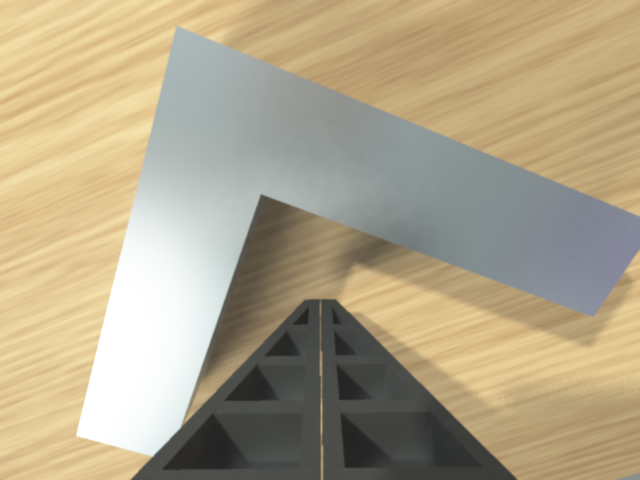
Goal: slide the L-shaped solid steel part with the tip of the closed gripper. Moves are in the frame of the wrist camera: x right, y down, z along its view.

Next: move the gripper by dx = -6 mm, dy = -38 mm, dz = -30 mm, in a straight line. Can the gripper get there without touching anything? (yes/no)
no
